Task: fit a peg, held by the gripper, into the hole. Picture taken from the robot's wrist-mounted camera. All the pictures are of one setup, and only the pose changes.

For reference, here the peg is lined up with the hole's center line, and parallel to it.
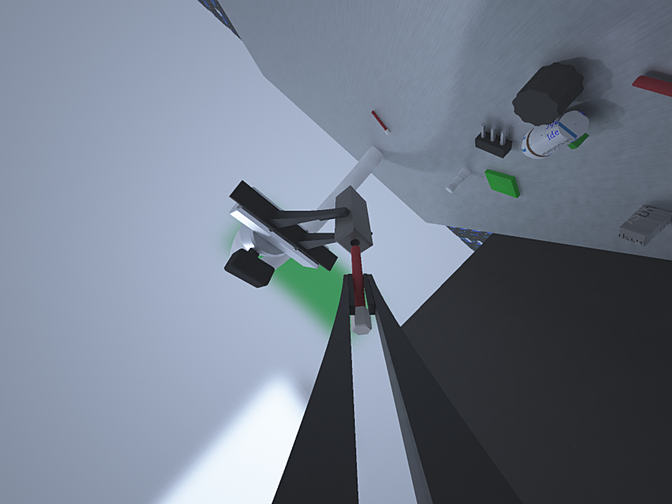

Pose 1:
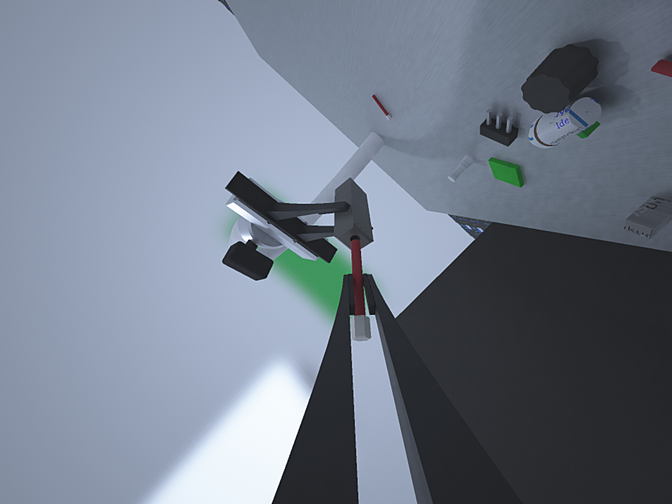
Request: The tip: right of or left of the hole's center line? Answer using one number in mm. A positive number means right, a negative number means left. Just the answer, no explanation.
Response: 0.1
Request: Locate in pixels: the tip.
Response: (355, 241)
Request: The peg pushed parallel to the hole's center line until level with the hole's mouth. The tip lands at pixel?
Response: (355, 236)
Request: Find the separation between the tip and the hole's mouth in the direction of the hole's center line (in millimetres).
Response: 4.1 mm
